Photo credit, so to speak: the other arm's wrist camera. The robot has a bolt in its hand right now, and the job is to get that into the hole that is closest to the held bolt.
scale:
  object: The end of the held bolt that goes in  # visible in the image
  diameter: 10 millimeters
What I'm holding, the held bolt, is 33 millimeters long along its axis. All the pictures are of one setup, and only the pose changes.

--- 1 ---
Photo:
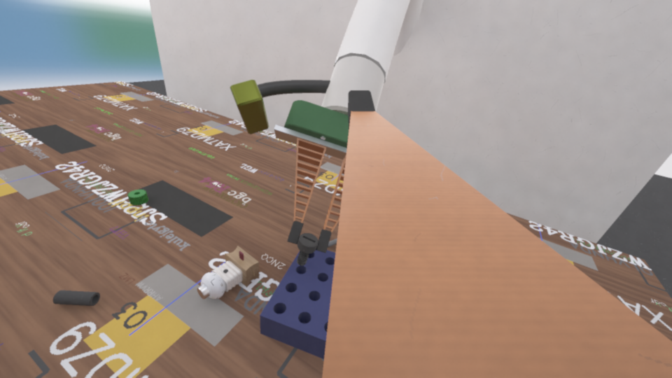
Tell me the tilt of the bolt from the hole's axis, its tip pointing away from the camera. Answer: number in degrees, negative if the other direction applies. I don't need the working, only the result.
1
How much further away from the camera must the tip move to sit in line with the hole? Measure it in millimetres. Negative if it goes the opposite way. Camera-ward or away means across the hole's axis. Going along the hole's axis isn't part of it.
4.1
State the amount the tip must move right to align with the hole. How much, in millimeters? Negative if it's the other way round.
0.7

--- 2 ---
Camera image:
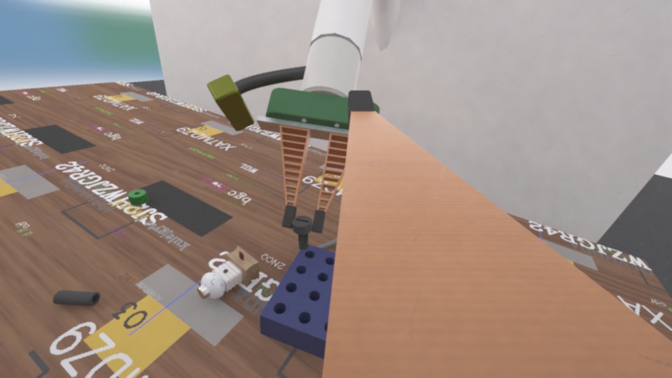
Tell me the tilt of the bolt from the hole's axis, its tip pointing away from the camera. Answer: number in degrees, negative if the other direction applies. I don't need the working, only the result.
-3
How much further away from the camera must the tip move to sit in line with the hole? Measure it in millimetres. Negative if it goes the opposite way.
-2.3
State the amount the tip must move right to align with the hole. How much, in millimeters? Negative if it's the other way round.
-0.4

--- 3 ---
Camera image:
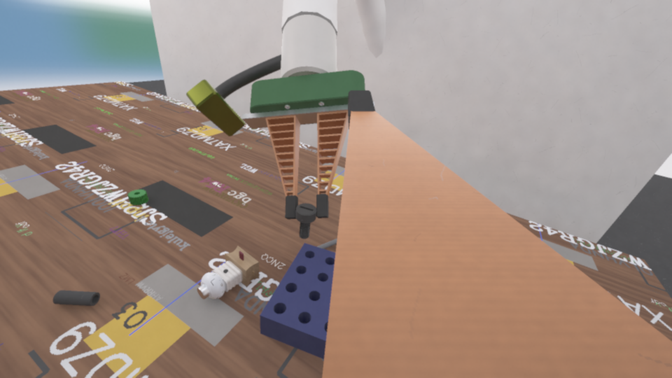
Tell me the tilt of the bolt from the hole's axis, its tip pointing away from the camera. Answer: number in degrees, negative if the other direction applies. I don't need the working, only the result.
0
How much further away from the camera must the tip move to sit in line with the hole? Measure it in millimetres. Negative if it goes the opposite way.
0.5
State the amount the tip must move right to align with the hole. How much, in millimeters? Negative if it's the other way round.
0.2

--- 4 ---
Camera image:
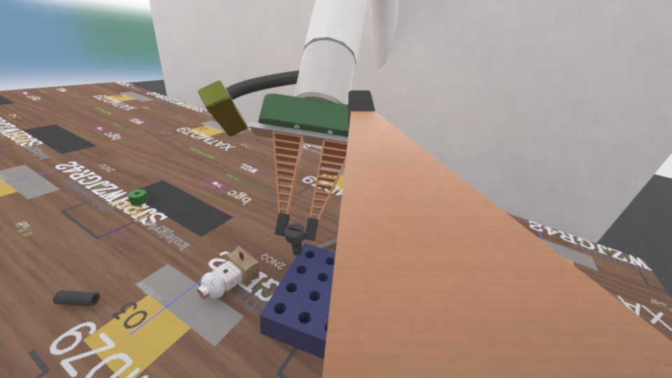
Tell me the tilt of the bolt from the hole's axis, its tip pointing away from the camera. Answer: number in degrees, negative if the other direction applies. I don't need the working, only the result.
5
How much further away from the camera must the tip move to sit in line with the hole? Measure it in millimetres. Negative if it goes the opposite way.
-0.8
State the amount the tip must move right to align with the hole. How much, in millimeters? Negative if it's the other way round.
5.0

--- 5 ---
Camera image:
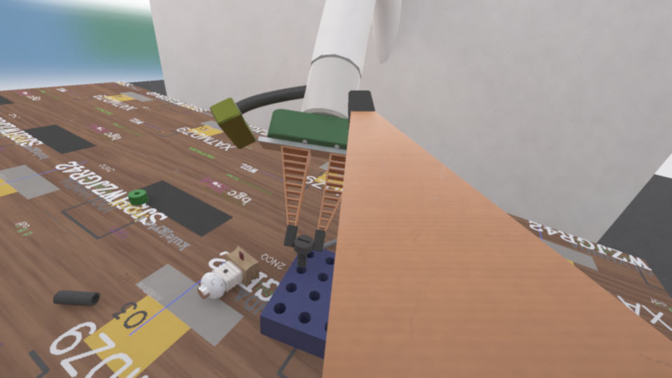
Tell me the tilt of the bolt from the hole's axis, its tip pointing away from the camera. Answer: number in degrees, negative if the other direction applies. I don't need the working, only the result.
0
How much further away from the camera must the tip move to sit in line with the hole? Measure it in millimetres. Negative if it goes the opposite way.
0.0
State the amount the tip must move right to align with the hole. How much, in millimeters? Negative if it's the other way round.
0.0

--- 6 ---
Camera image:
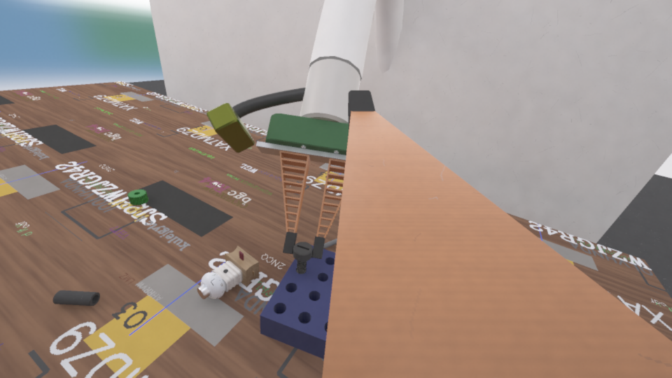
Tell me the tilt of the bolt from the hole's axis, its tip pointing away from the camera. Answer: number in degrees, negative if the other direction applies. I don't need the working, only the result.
0
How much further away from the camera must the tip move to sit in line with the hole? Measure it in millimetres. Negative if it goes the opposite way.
3.9
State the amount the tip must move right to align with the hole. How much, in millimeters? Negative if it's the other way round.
0.1

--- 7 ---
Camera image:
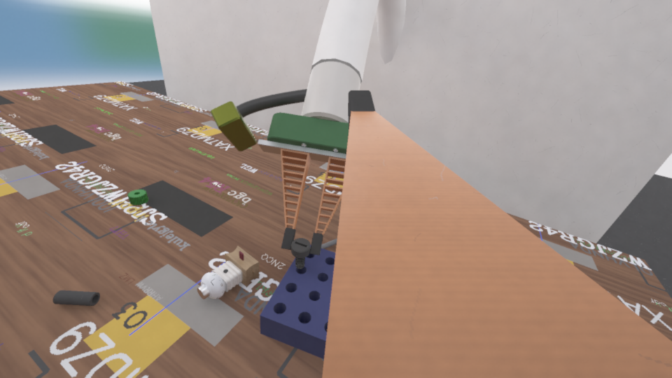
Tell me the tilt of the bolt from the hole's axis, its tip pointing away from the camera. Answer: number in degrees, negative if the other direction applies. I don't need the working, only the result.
6
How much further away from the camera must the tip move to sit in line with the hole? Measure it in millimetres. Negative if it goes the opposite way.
-2.0
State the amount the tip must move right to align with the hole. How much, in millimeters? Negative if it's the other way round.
1.7

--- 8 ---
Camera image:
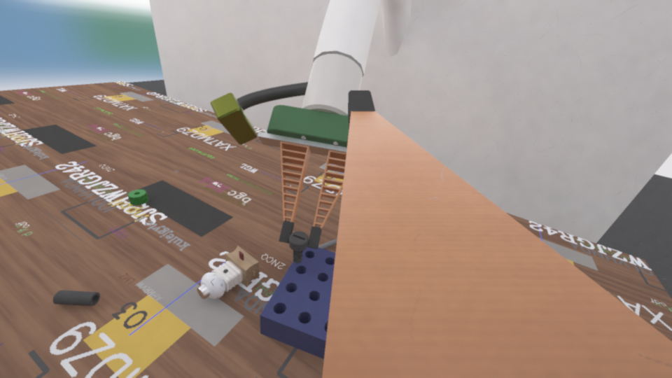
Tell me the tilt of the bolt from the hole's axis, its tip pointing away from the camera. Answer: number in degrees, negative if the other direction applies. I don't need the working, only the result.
2
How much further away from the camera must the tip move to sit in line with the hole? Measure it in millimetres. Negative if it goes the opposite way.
-2.0
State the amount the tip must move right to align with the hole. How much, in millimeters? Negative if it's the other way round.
4.8
